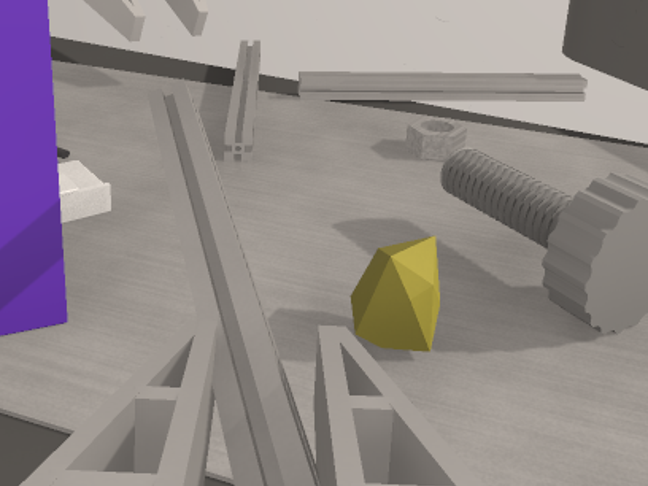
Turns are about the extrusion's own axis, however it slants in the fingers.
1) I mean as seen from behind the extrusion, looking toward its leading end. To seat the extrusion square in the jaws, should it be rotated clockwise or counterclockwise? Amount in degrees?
clockwise, 21.3°
